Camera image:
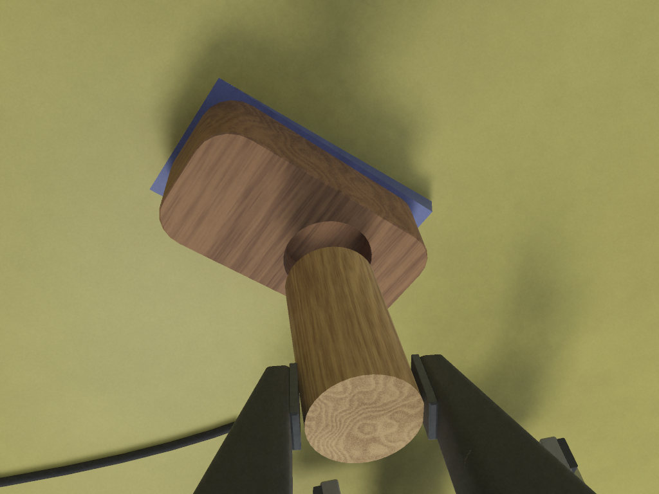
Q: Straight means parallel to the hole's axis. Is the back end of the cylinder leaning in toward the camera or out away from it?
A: toward

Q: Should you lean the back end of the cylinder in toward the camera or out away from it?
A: away

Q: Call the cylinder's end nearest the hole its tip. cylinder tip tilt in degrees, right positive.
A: -3

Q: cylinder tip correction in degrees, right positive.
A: 3
